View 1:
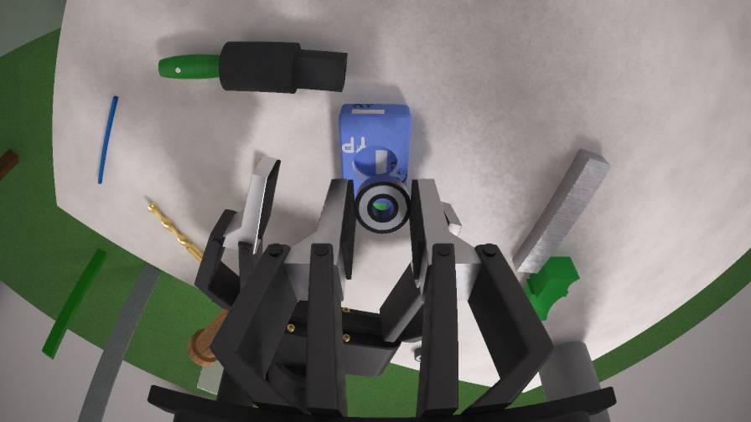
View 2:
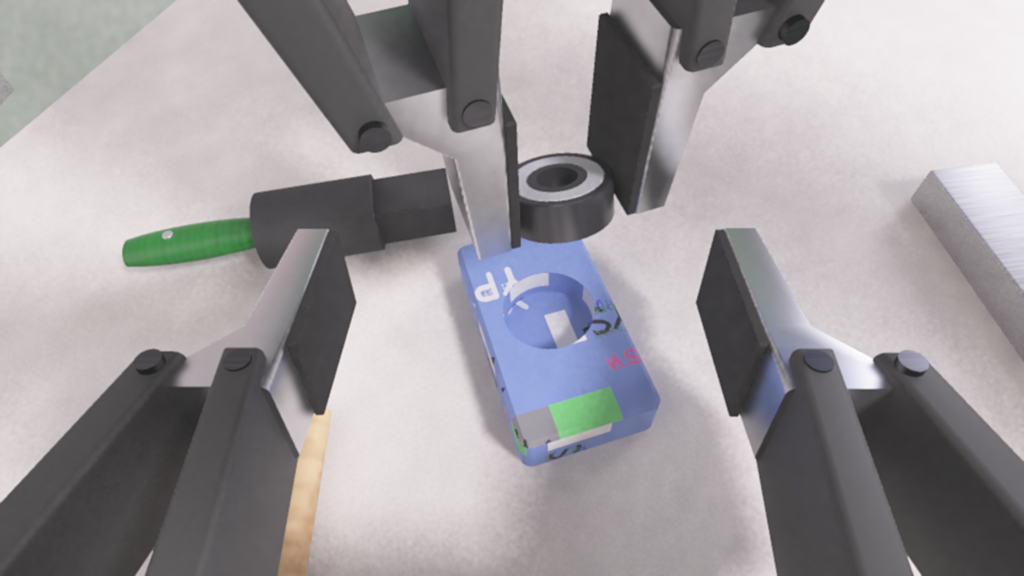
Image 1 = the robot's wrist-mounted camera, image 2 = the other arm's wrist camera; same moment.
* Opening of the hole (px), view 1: (375, 165)
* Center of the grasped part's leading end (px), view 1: (382, 200)
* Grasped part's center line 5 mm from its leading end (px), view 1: (382, 204)
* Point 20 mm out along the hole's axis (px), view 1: (374, 188)
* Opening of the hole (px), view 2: (548, 309)
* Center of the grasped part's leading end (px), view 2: (560, 213)
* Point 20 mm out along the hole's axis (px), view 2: (548, 261)
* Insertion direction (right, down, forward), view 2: [0.04, 0.58, 0.82]
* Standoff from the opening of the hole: 32.2 mm
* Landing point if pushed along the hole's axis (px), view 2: (557, 297)
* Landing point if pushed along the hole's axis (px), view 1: (382, 160)
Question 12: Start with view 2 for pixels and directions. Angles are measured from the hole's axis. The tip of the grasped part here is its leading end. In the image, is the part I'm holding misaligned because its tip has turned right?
Yes
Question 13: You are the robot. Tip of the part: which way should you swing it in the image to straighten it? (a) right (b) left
b
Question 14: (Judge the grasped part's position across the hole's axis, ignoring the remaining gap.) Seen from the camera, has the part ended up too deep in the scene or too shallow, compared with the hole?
Too deep
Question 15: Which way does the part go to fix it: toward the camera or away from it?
Toward the camera, 3.8 mm.
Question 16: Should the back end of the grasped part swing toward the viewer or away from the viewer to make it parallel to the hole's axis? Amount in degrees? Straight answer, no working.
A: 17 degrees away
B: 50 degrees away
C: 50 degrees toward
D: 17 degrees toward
D
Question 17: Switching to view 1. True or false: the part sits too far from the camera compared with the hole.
False
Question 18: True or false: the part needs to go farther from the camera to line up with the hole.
True
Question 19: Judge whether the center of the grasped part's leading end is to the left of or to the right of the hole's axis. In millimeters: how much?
Right, 3.5 mm
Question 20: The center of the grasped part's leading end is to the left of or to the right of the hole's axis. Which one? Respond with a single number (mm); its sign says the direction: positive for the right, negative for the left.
+3.5
